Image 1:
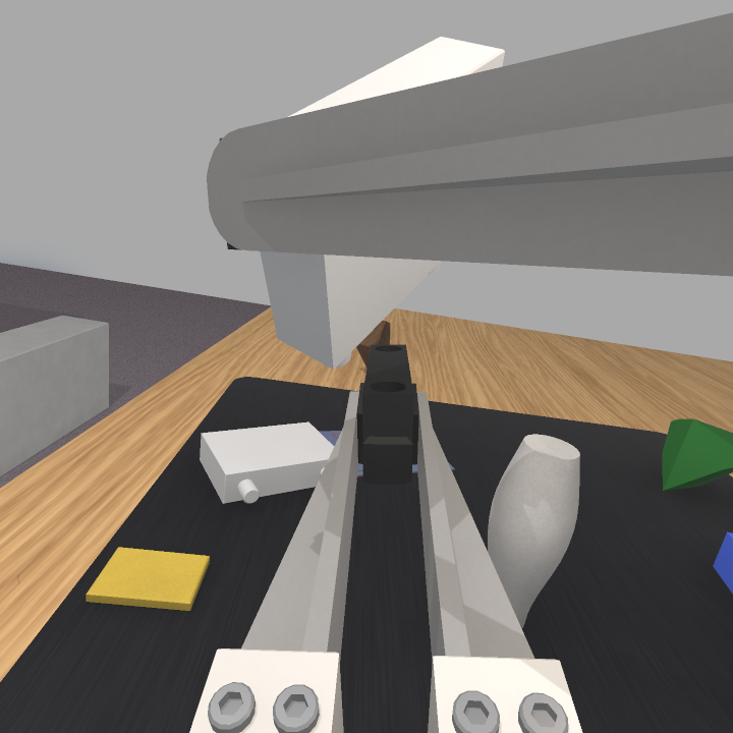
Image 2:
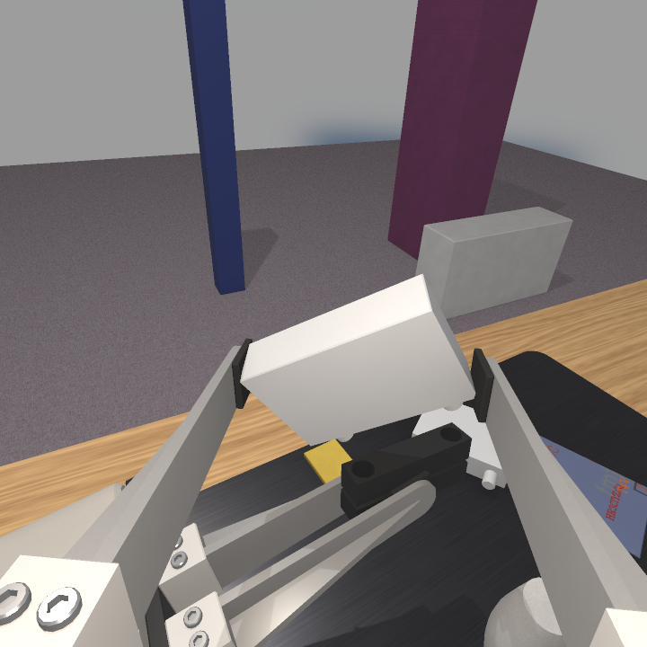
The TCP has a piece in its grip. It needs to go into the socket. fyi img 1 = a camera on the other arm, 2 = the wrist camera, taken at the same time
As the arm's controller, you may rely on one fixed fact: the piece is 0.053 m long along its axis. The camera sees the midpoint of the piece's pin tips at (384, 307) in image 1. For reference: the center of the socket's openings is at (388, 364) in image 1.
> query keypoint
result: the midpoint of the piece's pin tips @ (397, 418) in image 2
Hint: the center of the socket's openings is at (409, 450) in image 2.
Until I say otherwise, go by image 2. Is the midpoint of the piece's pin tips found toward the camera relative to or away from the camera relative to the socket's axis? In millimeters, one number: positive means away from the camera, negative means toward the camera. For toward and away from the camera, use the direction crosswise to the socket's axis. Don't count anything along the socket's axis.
-3

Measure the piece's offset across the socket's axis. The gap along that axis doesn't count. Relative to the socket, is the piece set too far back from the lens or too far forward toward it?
Too far forward toward the lens, 3 mm.

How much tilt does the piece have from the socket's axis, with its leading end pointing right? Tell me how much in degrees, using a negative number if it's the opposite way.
24

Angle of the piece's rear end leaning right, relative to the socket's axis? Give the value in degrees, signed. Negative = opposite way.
-24

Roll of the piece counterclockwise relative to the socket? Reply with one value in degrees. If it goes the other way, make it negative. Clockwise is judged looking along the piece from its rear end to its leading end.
-33

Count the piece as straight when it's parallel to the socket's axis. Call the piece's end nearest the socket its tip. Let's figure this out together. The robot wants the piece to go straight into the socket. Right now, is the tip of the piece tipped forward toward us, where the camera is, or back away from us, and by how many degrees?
Back away from us, 25 degrees.

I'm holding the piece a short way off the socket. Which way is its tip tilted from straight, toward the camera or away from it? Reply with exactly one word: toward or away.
away

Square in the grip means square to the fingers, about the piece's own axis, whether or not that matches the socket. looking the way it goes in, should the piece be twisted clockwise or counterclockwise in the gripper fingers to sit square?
clockwise

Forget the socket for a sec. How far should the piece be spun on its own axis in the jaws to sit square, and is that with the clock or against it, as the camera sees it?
5 degrees with the clock
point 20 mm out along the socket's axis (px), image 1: (388, 293)
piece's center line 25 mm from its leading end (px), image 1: (387, 224)
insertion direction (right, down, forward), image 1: [0.01, 0.97, 0.25]
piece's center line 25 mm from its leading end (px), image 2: (368, 381)
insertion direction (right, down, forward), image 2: [0.00, 0.91, 0.42]
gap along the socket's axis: 17 mm
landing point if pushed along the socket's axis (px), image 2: (394, 454)
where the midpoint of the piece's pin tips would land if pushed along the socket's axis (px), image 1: (384, 370)

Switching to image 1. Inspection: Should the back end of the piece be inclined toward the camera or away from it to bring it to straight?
The back end should be inclined 34° away from the camera.

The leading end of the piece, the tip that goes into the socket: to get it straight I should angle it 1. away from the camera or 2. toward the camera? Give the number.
2
